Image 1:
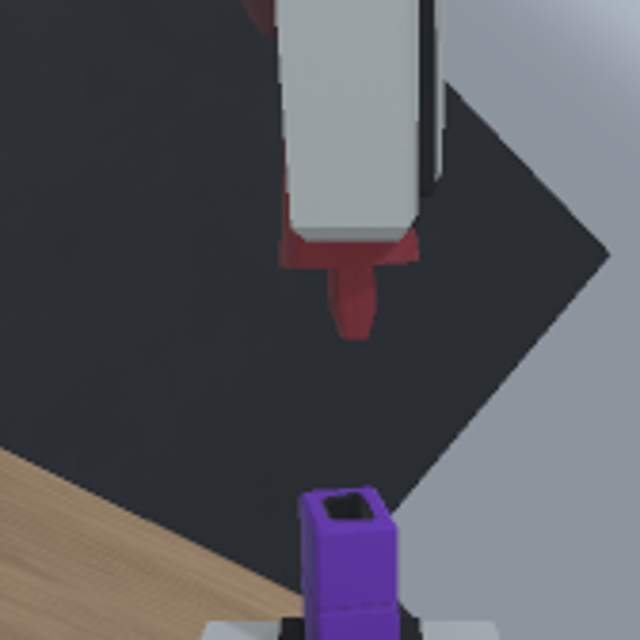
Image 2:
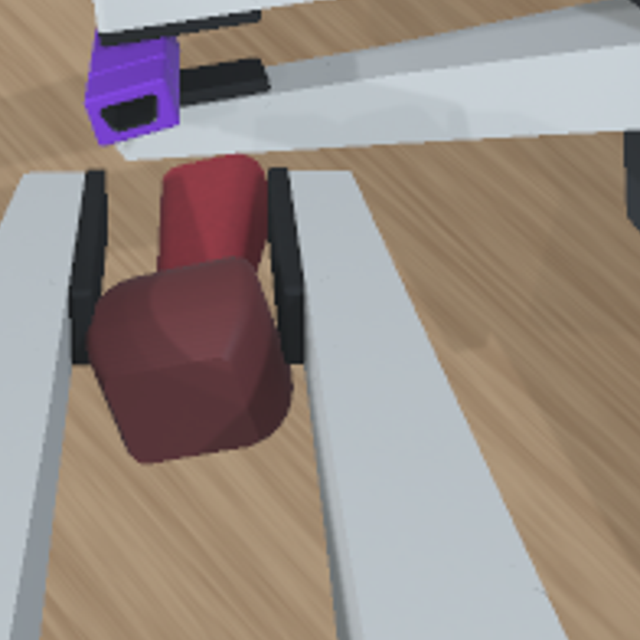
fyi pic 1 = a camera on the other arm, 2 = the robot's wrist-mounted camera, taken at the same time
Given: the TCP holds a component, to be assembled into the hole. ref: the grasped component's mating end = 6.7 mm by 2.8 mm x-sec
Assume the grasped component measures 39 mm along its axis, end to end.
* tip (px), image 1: (353, 337)
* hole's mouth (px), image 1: (346, 507)
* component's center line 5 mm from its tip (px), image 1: (349, 274)
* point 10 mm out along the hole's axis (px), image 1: (344, 397)
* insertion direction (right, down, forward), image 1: [0.02, 0.99, 0.16]
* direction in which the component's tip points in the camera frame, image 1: [0.06, 1.00, 0.04]
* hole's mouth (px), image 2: (131, 114)
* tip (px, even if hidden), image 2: (223, 168)
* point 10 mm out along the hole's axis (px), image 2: (128, 152)
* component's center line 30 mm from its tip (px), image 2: (192, 345)
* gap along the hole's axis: 17.9 mm
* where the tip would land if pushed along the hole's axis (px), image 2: (219, 97)
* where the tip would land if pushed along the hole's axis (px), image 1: (357, 554)
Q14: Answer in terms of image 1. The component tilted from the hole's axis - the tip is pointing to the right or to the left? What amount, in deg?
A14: right, 2.3°
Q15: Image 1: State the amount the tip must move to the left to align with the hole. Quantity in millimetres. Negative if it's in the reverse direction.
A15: 0.8
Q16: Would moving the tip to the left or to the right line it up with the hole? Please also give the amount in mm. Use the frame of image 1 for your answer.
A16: left, 0.8 mm
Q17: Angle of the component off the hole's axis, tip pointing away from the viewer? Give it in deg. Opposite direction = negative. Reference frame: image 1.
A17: -7.4
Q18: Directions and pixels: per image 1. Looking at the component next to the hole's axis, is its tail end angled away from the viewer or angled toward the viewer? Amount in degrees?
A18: away, 7.4°
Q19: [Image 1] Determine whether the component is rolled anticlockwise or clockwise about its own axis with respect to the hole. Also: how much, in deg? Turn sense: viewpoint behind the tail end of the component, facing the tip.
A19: anticlockwise, 1.4°
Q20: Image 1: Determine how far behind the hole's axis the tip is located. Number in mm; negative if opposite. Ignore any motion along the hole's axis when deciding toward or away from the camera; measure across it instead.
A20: -11.5
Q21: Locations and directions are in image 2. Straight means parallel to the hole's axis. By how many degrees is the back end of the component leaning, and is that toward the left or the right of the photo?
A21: 7.0°, toward the left.
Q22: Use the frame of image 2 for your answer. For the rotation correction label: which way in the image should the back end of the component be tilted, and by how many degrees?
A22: Right, 7.0°
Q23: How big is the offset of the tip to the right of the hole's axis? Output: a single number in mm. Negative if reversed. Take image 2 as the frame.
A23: 11.3
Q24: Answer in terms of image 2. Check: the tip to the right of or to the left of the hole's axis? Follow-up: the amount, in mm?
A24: right, 11.3 mm
